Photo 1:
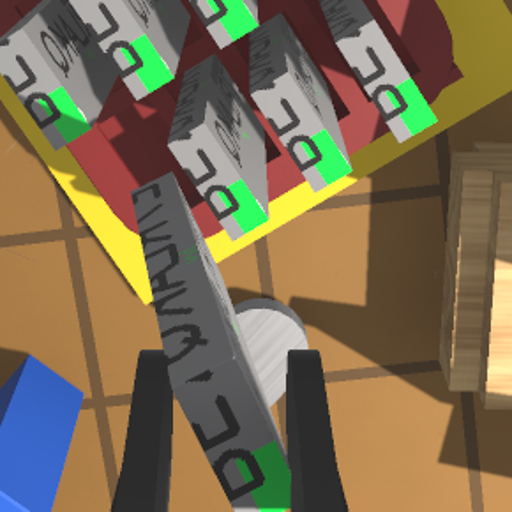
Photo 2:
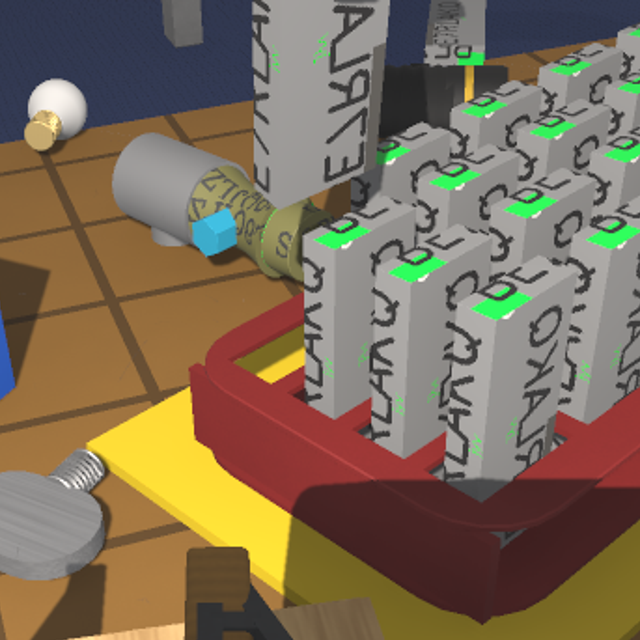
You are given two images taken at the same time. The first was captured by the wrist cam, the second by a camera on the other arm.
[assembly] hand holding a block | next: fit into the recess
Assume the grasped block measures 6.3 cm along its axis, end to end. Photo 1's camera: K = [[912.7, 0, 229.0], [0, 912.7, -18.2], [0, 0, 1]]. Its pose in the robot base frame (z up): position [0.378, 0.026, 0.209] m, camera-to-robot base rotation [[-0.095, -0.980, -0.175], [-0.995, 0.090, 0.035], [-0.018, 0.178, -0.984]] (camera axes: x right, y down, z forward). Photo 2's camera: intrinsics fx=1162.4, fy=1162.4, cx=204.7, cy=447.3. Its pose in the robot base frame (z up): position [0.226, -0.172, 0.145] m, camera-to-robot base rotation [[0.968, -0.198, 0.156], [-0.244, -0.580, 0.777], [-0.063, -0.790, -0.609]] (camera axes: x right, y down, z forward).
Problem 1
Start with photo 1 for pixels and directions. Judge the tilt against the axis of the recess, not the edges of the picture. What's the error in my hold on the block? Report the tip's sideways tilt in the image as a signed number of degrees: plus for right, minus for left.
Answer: -12°
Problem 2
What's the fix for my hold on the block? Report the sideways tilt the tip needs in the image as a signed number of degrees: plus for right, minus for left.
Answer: 12°
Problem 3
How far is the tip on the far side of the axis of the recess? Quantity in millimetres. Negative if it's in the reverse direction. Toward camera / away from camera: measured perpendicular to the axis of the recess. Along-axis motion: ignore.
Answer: -5
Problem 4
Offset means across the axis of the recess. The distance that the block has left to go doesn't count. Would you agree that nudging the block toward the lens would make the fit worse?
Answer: Yes
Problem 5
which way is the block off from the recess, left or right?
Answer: right
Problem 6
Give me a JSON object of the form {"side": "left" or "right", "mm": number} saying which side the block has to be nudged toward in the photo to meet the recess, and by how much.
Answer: {"side": "left", "mm": 8}
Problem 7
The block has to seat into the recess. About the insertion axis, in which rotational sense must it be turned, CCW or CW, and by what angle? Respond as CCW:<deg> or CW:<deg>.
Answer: CCW:10
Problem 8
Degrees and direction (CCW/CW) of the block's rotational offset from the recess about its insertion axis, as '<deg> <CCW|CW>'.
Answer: 10 CW
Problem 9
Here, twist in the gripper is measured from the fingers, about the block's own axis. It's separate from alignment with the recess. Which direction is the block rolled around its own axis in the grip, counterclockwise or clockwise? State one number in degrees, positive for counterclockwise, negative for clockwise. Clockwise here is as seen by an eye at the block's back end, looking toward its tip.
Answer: +23
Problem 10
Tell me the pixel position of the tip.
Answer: (176, 233)
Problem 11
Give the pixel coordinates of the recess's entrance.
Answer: (155, 160)
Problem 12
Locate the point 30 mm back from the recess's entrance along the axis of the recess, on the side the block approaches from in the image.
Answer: (142, 211)
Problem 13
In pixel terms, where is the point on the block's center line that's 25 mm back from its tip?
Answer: (195, 298)
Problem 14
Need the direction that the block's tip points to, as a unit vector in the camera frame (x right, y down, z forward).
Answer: [-0.19, -0.18, 0.96]
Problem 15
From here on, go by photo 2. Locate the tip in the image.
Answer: (315, 178)
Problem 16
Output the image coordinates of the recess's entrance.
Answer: (295, 345)
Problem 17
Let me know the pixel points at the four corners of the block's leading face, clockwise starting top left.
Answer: (254, 188), (349, 147), (375, 167), (278, 210)
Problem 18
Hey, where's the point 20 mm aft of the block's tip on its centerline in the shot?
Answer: (318, 94)
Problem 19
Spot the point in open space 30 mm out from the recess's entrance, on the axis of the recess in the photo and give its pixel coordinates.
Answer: (293, 233)
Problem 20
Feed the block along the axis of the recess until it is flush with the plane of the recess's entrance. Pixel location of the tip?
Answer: (316, 363)
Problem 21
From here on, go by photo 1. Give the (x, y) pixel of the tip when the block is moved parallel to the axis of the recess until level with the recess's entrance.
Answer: (190, 149)
